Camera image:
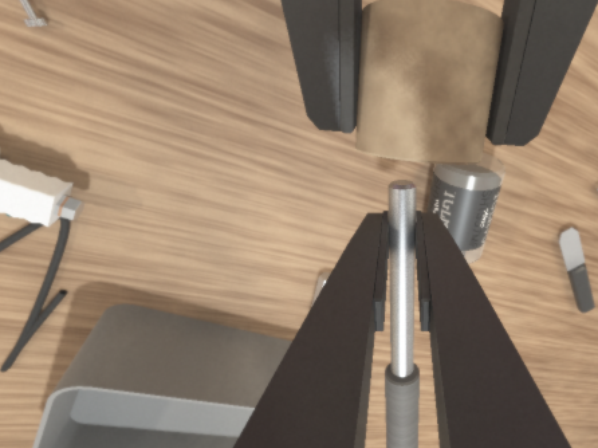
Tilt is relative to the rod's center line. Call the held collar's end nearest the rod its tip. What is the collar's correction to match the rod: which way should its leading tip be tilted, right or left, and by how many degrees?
Right, 5 degrees

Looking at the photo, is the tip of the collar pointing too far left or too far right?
It's pointing too far left.

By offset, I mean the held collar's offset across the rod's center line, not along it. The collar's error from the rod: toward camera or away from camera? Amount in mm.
Toward camera, 31 mm.

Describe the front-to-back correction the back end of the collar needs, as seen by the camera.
Leaning toward the camera

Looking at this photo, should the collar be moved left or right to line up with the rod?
It should be moved left.
